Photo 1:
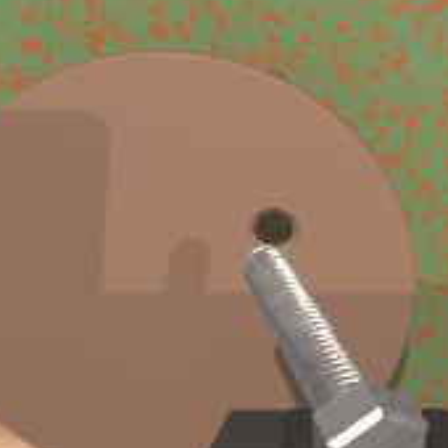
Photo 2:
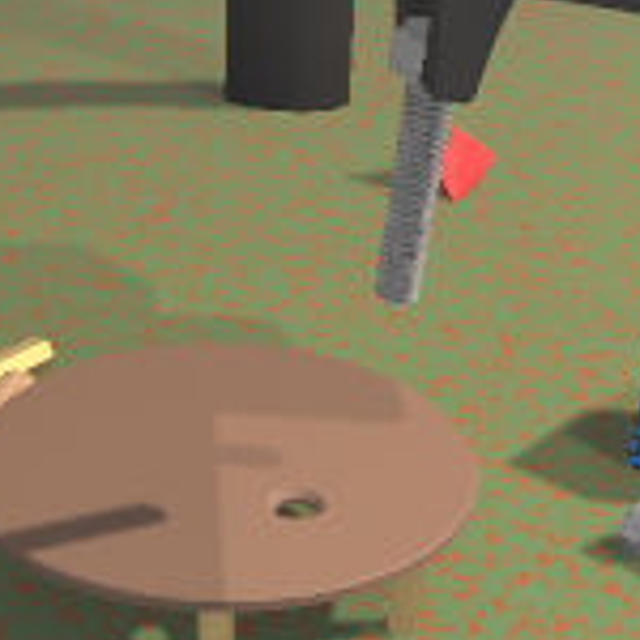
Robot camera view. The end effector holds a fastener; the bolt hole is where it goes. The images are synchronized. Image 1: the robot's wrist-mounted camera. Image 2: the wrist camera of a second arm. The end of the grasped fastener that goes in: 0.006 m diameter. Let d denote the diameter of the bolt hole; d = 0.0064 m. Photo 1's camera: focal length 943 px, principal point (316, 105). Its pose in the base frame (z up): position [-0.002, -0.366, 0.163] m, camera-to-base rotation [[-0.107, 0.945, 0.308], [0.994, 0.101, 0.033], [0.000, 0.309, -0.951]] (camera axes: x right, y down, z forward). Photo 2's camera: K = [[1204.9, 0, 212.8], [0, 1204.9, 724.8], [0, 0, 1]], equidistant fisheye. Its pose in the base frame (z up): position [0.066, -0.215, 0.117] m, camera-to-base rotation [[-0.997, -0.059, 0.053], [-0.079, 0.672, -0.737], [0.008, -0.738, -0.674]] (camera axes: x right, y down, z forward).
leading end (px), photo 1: (265, 265)
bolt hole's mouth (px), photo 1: (273, 232)
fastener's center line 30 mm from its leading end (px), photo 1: (344, 403)
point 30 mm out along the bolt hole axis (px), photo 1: (263, 332)
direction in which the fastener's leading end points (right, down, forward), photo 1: [-0.30, -0.29, 0.91]
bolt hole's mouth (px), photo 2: (295, 503)
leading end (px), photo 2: (396, 292)
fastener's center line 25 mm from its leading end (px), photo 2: (423, 135)
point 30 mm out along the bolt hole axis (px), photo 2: (305, 314)
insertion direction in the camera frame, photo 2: [-0.01, 0.74, 0.67]
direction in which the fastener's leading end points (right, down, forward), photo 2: [-0.02, 0.50, 0.87]
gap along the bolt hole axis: 33.8 mm
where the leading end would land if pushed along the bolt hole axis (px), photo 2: (376, 505)
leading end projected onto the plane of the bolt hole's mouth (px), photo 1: (276, 165)
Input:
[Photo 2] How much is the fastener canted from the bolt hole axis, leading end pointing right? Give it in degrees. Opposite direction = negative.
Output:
-3
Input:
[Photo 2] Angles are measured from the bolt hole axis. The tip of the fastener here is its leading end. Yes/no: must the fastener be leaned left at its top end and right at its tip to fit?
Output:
yes
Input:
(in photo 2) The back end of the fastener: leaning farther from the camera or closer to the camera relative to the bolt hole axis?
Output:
closer
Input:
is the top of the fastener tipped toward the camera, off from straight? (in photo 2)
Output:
yes
